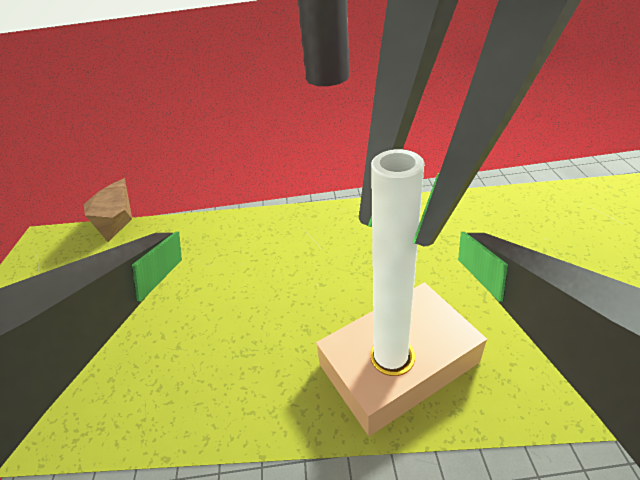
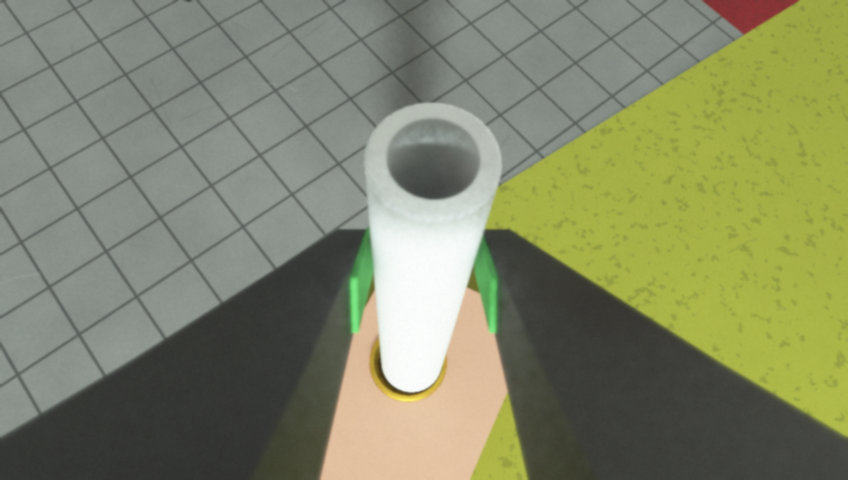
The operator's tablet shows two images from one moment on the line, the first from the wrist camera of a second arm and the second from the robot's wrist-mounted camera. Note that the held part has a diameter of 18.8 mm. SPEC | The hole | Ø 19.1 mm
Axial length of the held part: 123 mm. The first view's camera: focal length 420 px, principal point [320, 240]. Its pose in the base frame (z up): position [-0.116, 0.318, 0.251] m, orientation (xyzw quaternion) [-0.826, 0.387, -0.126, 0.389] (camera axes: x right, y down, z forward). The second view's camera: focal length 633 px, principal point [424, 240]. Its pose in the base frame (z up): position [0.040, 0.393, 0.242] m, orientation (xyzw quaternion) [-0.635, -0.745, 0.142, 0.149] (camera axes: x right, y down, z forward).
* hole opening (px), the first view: [392, 354]
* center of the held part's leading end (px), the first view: [390, 353]
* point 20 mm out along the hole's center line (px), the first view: [393, 333]
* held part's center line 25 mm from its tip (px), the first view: [391, 326]
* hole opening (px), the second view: [408, 361]
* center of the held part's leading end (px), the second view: [411, 361]
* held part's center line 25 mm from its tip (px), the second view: [413, 340]
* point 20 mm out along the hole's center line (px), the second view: [409, 345]
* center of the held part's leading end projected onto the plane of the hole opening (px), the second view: [411, 361]
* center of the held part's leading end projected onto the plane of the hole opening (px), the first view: [390, 353]

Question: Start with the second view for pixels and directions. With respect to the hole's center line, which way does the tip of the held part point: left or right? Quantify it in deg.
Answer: 0°

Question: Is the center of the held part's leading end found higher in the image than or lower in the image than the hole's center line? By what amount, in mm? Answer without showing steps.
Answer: 0.0 mm
